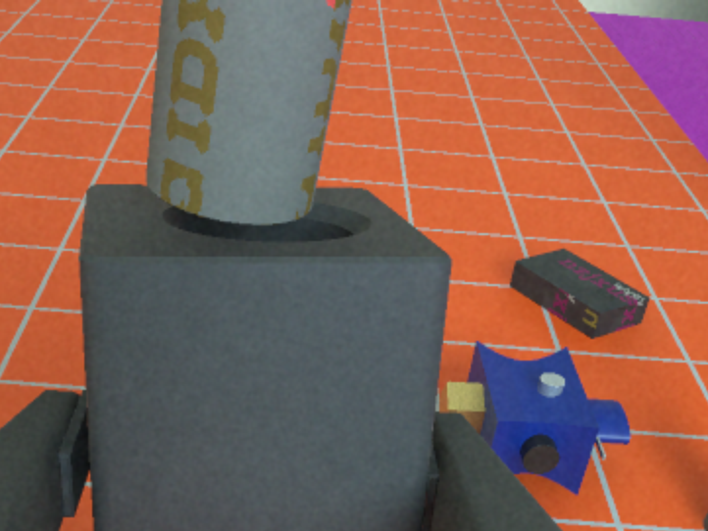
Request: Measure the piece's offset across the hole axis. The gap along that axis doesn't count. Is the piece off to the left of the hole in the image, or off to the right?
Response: It's off to the left.
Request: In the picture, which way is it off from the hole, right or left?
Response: left
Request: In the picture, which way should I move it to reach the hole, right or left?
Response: right
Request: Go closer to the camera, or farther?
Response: Closer.
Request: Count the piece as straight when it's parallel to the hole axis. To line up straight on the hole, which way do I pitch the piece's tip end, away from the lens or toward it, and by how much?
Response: Toward the lens, 10°
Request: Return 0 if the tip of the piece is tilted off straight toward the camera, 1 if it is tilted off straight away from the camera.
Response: 1
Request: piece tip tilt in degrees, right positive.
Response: -7
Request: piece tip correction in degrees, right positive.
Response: 7
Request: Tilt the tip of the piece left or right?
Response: Right
